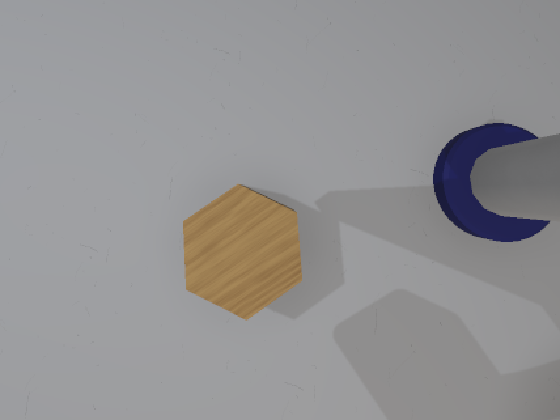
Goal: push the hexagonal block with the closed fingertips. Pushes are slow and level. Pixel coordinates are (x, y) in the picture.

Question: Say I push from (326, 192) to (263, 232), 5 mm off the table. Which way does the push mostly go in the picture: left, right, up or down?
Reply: left

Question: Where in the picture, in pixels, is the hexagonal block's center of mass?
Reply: (244, 246)

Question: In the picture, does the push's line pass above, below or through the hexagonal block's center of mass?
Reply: Through it

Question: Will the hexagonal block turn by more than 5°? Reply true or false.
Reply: false
